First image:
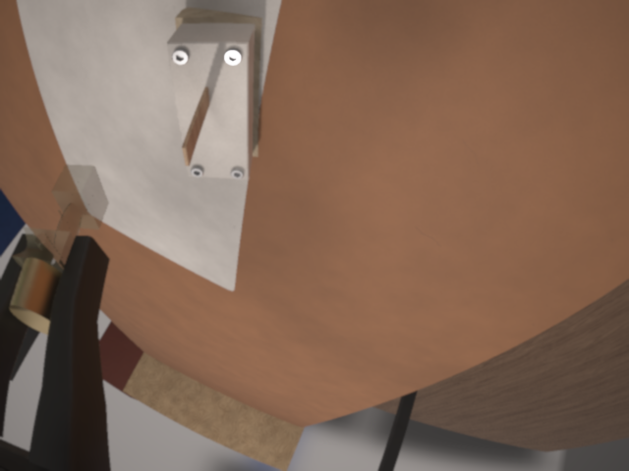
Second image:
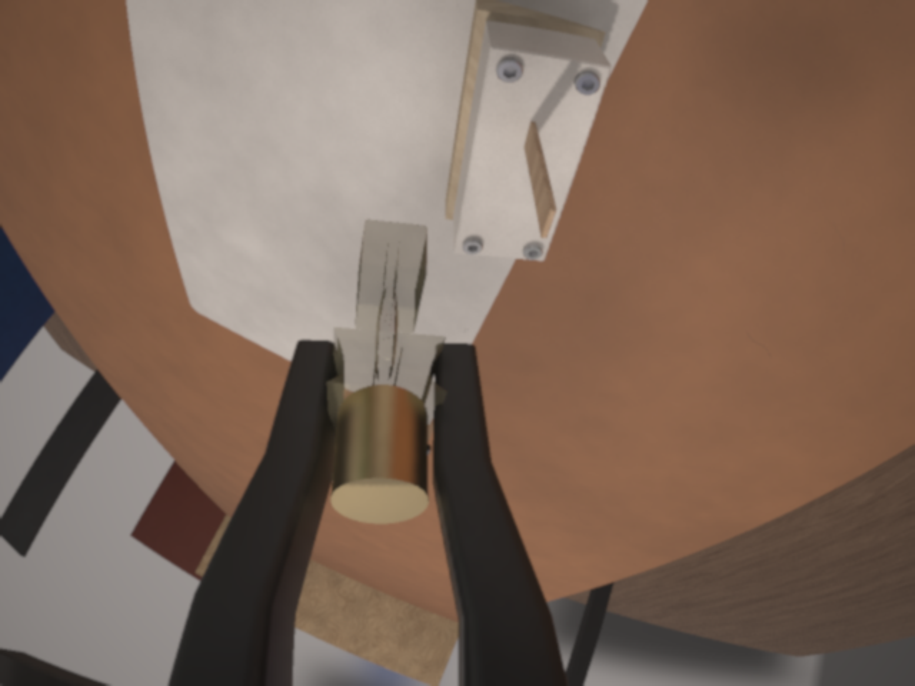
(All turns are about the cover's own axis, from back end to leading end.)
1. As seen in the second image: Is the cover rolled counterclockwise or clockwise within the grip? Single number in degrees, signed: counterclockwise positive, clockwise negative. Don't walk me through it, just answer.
-9
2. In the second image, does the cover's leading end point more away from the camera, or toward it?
Away
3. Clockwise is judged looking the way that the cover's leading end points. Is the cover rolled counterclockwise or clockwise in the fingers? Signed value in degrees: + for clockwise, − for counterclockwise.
9
